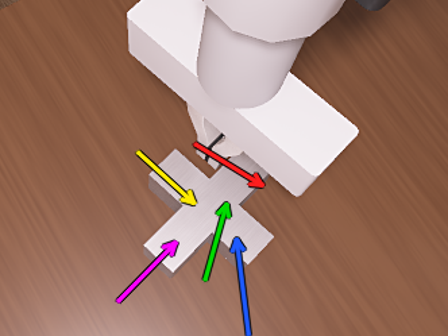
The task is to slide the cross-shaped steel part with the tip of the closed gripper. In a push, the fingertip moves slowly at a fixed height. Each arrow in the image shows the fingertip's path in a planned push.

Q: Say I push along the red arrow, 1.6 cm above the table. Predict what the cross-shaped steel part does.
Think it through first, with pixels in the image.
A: The push goes from [195, 144] to [261, 185].
In the image, it goes mostly right.
The center of mass is at [208, 211].
The push's line passes above the center of mass.
Pushing right, above the center of mass, turns it clockwise.
Answer: It slides, and turns clockwise by about 35° (seen from above).
